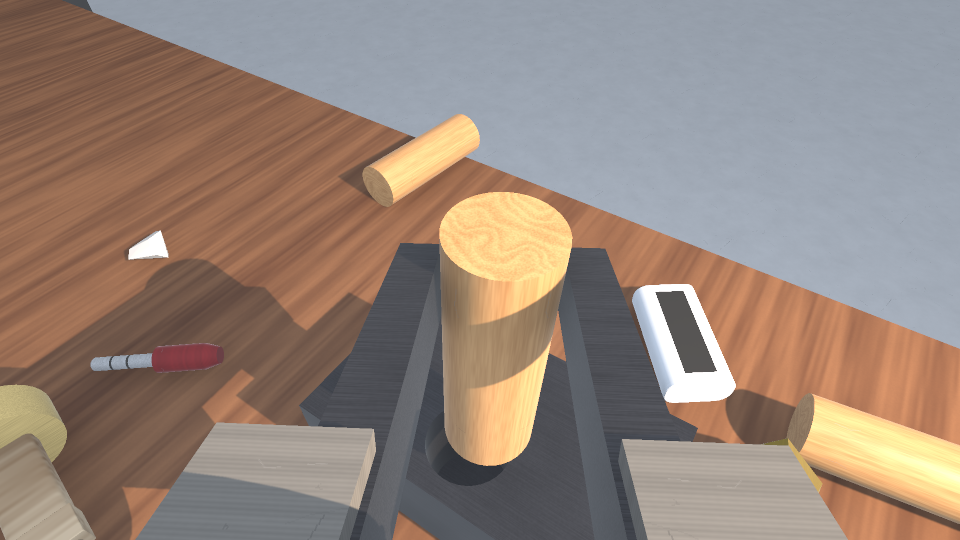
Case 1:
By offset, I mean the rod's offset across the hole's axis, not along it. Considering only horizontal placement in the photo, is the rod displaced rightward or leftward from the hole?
It's displaced rightward.
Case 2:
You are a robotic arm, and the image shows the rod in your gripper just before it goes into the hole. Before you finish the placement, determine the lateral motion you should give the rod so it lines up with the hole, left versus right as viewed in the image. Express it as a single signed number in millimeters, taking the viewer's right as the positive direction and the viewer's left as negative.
-6.5 mm
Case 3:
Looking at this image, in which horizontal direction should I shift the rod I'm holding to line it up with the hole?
To the left.
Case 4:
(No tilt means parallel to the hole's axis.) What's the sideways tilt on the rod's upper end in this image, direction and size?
Right, 2.4°
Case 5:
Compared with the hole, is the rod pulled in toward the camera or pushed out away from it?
Pulled in
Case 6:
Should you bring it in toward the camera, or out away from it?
Out away from it
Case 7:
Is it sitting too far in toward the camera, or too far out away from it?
Too far in toward the camera
